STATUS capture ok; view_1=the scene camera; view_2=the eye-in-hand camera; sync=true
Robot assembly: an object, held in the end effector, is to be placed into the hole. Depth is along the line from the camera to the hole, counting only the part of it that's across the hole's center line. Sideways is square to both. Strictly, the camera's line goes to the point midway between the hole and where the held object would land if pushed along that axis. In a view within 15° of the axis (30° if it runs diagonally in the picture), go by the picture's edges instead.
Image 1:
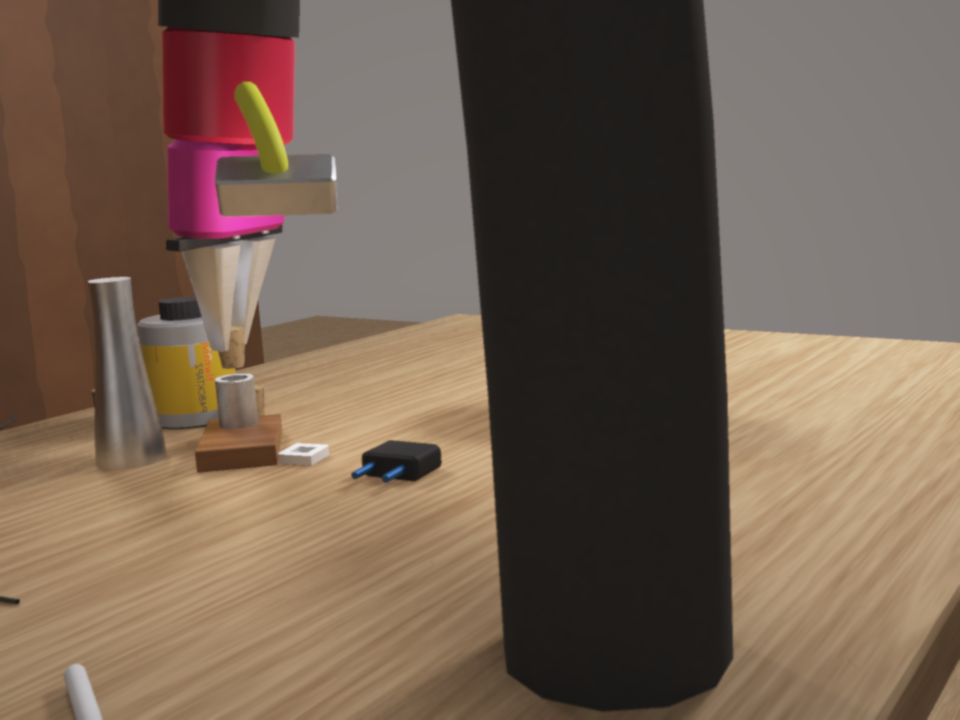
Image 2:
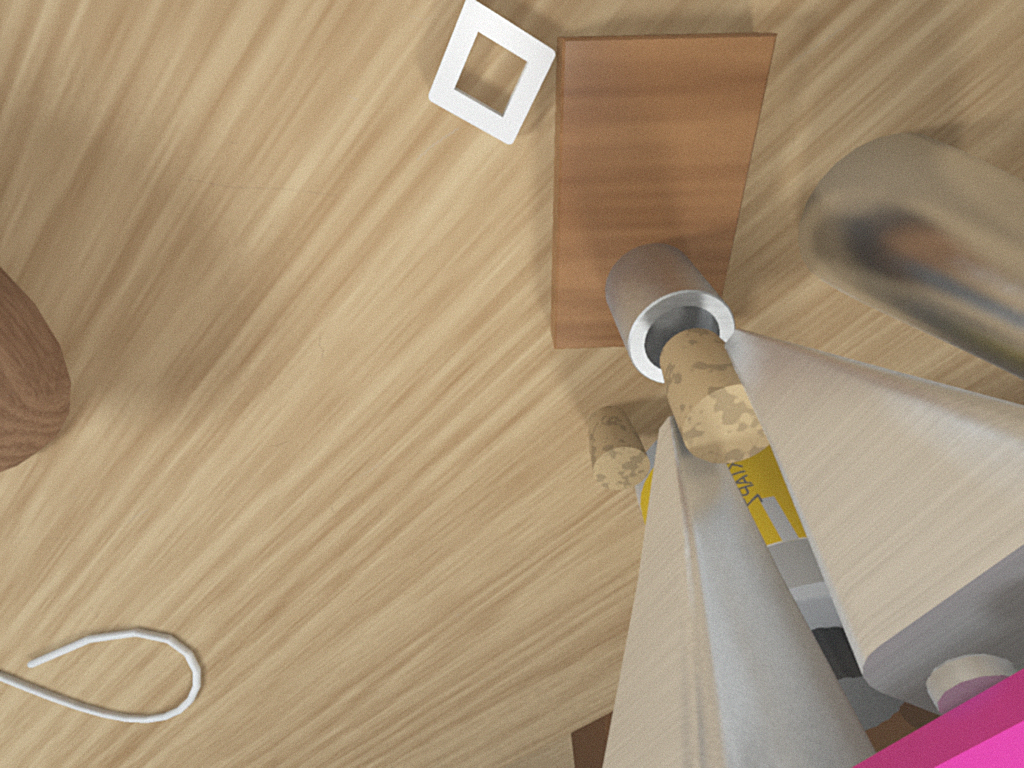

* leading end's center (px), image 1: (233, 366)
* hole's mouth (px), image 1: (234, 377)
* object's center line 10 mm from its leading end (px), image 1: (231, 350)
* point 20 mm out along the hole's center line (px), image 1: (230, 345)
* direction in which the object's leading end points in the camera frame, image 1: [0.05, 0.98, 0.20]
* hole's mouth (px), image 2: (681, 340)
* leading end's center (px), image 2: (691, 356)
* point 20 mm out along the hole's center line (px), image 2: (713, 391)
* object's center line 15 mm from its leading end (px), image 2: (716, 397)
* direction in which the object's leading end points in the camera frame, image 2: [-0.03, -0.55, 0.83]
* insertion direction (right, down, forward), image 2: [-0.03, -0.55, 0.83]
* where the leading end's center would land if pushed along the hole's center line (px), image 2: (681, 340)
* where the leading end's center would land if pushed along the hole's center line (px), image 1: (234, 377)

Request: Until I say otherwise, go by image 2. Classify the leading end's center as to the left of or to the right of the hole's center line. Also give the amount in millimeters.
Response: 0.0 mm

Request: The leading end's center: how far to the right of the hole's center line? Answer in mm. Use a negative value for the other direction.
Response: 0.0

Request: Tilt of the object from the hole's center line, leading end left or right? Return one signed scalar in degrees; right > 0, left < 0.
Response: +0.1

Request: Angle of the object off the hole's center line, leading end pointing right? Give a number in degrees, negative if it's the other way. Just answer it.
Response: +0.1
